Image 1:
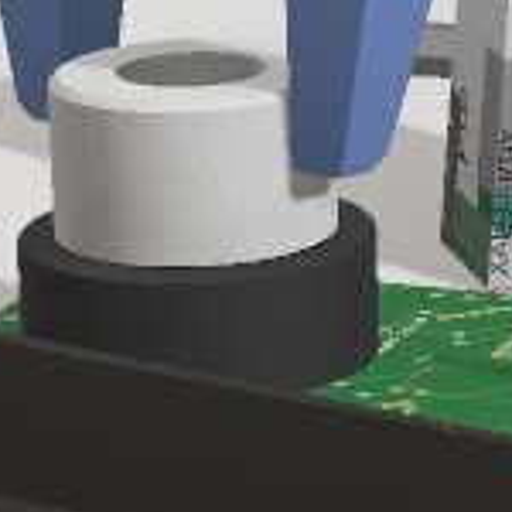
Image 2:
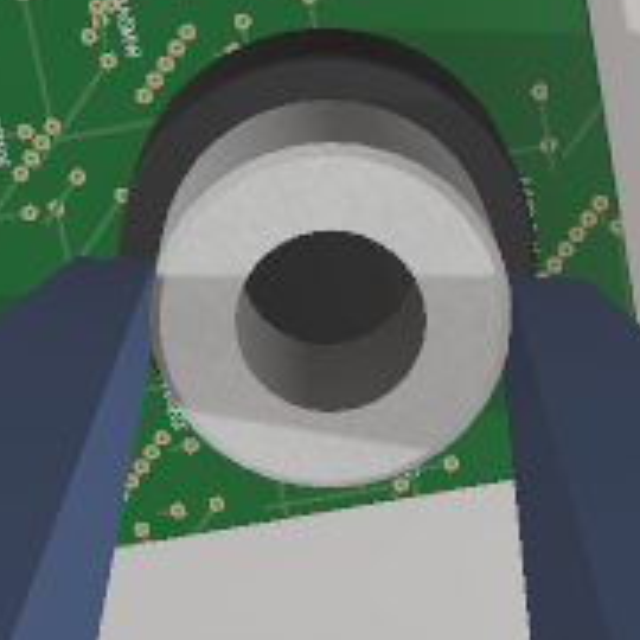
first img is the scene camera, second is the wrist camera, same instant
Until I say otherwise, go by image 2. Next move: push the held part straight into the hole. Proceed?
Yes. It's lined up and straight, so guide it straight in.
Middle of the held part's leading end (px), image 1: (196, 227)
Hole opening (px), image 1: (197, 229)
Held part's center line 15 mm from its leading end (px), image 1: (191, 92)
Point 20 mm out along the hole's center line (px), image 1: (190, 49)
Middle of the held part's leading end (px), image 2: (326, 262)
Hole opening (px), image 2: (326, 261)
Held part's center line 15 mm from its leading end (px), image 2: (329, 312)
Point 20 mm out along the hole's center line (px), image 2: (330, 331)
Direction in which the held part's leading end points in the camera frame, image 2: [0.01, -0.25, 0.97]
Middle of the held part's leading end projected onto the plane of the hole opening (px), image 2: (326, 261)
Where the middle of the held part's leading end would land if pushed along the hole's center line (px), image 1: (196, 229)
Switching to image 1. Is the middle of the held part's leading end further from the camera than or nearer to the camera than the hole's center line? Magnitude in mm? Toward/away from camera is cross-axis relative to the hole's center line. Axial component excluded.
0.0 mm
